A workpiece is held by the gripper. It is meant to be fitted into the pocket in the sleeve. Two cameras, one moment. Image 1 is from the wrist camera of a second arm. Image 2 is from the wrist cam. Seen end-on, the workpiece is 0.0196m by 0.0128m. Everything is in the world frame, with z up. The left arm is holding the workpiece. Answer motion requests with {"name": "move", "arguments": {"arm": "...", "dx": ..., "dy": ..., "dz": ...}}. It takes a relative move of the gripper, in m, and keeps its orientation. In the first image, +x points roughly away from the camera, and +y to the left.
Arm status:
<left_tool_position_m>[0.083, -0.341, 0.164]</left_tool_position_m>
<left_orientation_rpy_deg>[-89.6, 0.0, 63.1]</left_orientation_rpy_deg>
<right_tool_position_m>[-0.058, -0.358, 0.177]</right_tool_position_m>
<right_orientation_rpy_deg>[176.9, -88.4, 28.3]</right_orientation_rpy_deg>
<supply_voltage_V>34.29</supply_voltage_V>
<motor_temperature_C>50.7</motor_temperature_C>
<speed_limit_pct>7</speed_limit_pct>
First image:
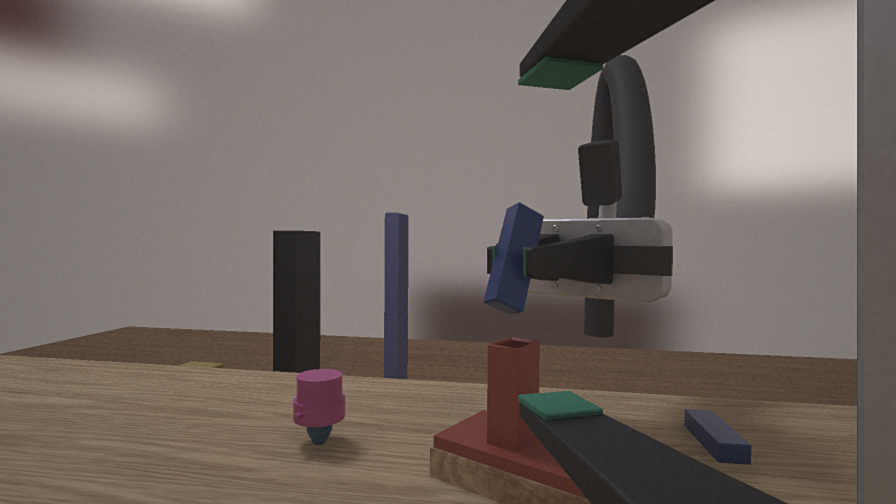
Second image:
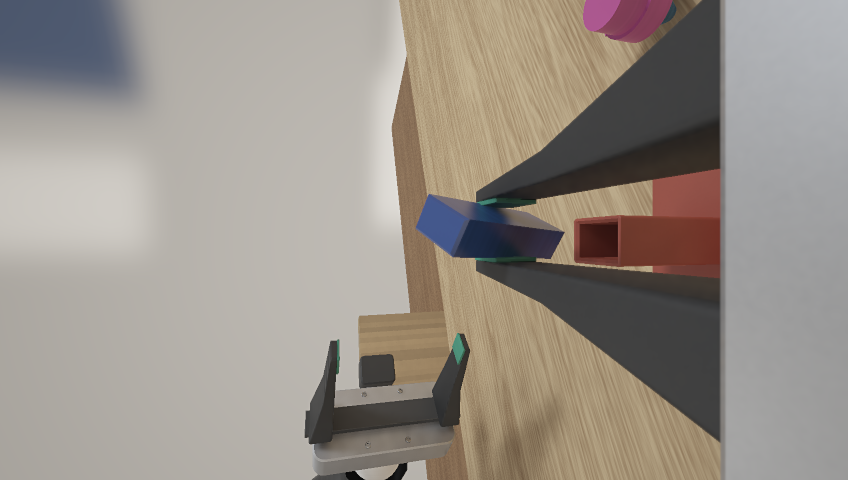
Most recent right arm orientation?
[176.9, -88.4, 28.3]
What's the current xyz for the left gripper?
[0.083, -0.341, 0.164]
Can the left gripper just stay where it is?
{"name": "move", "arguments": {"arm": "left", "dx": 0.000, "dy": 0.000, "dz": 0.000}}
